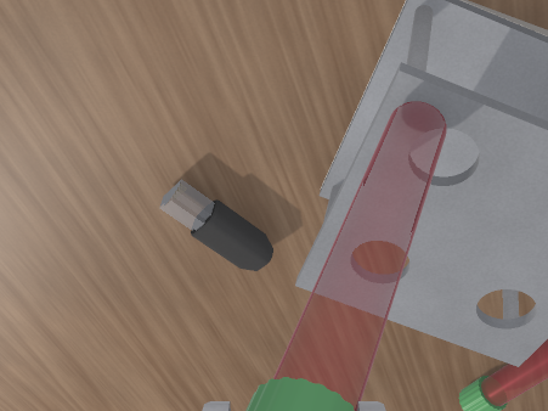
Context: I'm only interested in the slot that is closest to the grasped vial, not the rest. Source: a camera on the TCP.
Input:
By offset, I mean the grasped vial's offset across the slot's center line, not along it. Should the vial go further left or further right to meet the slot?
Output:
right
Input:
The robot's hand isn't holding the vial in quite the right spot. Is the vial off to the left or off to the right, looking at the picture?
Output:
It's off to the left.
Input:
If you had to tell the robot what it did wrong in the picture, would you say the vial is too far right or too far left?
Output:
I'd say it's too far left.
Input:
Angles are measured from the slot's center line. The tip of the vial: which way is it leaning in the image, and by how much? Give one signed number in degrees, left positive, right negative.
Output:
-7°
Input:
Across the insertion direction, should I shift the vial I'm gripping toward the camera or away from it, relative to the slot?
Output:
I should shift it away from the camera.
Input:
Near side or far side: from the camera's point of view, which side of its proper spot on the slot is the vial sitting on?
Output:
Near side
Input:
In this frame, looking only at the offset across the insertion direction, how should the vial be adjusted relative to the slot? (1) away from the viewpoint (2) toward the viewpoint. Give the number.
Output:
1
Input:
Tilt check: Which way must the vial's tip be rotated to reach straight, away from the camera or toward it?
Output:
The tip must be rotated 3° toward the camera.
